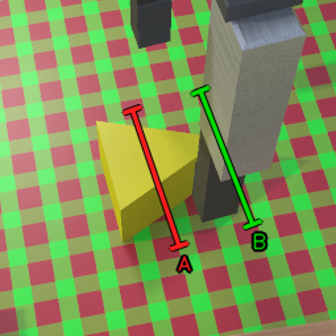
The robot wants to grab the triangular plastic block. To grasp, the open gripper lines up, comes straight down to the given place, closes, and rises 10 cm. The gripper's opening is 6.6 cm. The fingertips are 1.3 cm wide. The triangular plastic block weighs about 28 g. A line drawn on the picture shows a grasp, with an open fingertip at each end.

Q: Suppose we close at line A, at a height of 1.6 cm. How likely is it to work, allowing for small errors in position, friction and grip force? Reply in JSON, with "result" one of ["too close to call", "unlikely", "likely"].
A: {"result": "likely"}
